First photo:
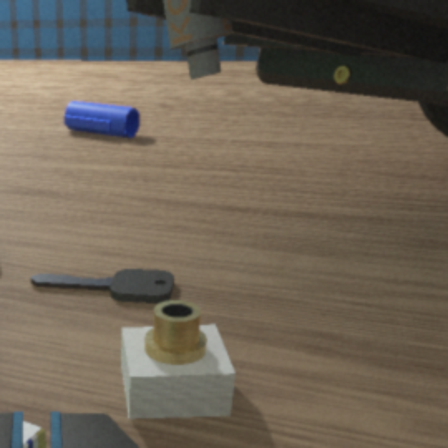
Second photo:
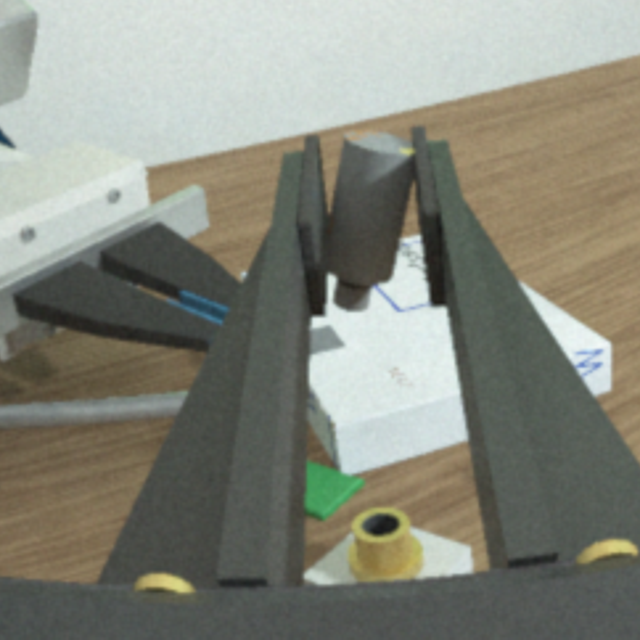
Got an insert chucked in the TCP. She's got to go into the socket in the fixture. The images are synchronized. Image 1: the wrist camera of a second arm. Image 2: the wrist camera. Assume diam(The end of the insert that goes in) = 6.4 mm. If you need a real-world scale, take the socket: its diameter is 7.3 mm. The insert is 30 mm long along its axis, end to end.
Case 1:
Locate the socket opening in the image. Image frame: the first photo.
[177, 310]

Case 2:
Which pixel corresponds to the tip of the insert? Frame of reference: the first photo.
[205, 76]

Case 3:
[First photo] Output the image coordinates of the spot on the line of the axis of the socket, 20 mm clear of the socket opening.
[182, 232]

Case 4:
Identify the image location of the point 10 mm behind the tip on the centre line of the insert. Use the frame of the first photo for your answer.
[198, 23]

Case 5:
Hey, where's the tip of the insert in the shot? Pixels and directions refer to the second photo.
[350, 304]

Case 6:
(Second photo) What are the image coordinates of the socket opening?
[380, 524]

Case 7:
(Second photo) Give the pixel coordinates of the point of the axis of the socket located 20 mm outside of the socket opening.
[369, 446]

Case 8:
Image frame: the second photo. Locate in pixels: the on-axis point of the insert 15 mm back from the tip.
[365, 224]

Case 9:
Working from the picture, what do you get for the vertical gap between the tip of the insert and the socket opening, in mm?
52.9

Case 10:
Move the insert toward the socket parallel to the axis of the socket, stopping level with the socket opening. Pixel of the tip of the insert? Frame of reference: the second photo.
[382, 537]

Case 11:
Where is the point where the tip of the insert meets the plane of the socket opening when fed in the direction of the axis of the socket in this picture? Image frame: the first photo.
[189, 305]

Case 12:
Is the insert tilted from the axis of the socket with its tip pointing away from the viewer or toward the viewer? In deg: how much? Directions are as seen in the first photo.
10.9° toward

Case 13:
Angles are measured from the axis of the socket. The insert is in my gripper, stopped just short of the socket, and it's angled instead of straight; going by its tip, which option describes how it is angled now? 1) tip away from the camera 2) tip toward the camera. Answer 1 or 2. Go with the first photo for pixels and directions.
2

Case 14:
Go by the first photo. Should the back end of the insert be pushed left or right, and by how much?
Right, 12.1°

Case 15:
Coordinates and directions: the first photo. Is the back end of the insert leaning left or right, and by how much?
Left, 12.1°

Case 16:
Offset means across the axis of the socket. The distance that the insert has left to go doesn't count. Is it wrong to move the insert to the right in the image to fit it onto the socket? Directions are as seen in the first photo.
Yes

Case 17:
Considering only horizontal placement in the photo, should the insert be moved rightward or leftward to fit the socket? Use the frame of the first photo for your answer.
It should be moved leftward.

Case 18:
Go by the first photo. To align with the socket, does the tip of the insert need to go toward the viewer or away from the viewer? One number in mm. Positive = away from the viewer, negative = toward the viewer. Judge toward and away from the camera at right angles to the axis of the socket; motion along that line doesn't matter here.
-3.2

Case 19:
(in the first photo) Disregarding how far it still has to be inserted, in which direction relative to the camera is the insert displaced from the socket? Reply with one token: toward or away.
away

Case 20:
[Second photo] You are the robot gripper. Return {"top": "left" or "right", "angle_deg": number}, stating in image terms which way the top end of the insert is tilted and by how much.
{"top": "right", "angle_deg": 16.2}
